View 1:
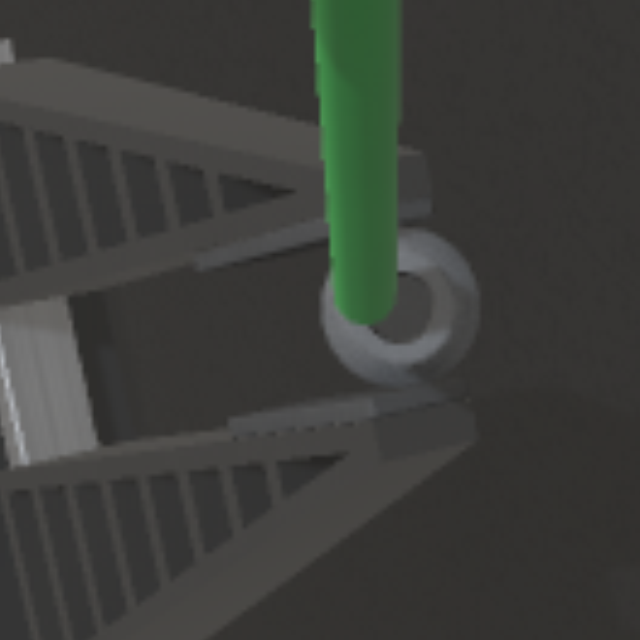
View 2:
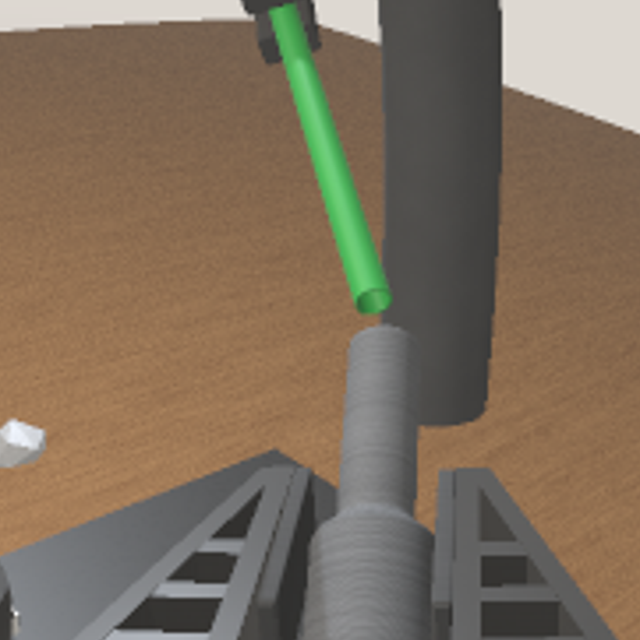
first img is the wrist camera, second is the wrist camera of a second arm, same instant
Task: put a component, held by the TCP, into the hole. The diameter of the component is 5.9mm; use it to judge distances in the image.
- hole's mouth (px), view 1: (400, 308)
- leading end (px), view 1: (365, 294)
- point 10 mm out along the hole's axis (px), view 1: (400, 308)
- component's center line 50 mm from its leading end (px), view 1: (359, 97)
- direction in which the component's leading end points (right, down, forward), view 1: [0.02, 0.08, 1.00]
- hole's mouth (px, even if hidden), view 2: (385, 346)
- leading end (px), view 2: (373, 302)
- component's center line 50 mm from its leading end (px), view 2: (315, 116)
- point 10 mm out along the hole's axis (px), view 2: (388, 297)
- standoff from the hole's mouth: 6.4 mm
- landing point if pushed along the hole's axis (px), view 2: (371, 334)
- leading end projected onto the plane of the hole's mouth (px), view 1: (366, 294)
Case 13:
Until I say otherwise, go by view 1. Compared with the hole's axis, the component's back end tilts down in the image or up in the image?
up
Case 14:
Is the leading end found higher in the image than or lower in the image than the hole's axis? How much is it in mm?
higher, 1.3 mm
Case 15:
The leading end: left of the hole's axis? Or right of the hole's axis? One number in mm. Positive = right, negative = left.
-3.4
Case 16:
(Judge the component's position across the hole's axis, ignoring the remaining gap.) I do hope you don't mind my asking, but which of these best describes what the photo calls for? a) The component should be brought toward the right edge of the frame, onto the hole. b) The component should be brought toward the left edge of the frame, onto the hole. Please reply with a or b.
a
